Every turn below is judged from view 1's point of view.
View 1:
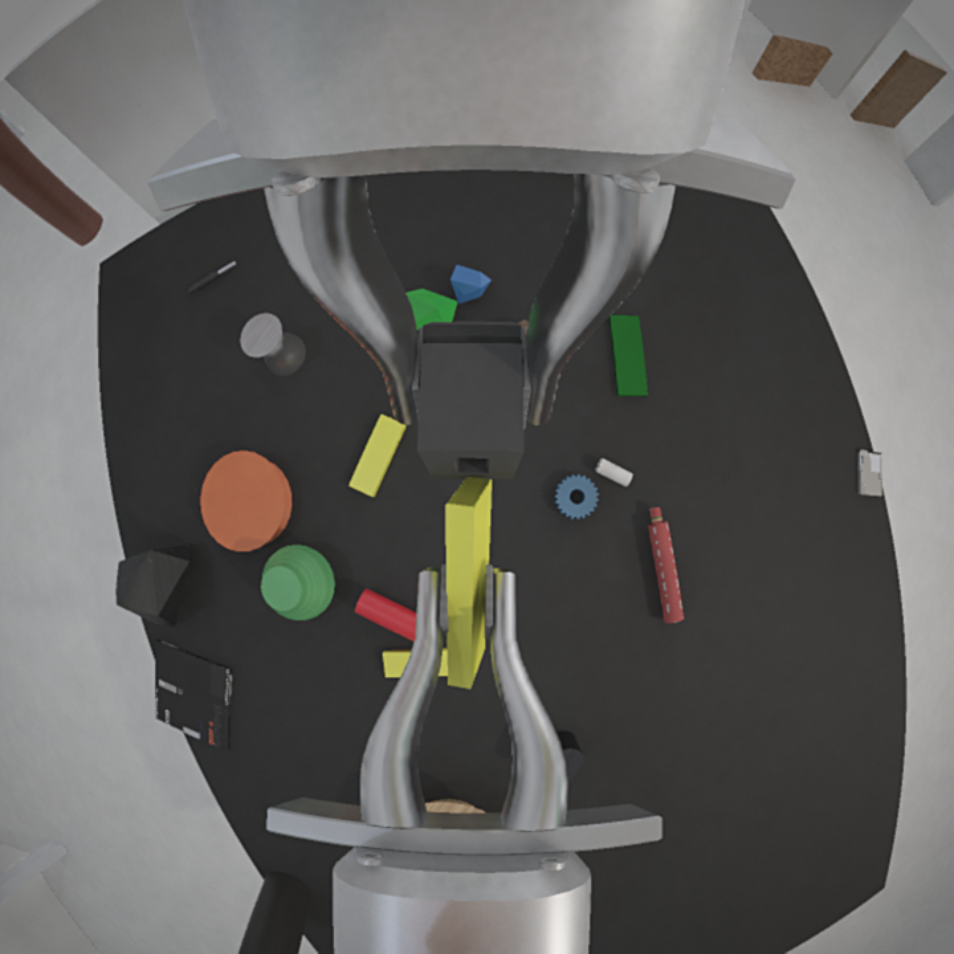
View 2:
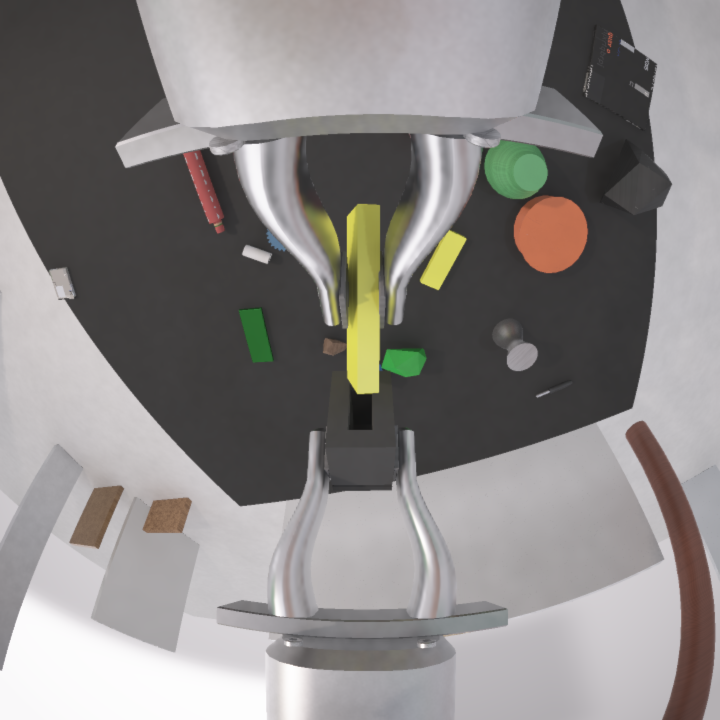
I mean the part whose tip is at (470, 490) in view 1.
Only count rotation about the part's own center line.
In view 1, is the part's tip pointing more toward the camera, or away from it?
toward
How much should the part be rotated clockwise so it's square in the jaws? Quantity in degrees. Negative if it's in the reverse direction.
-13
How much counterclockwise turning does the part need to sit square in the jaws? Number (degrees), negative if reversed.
13
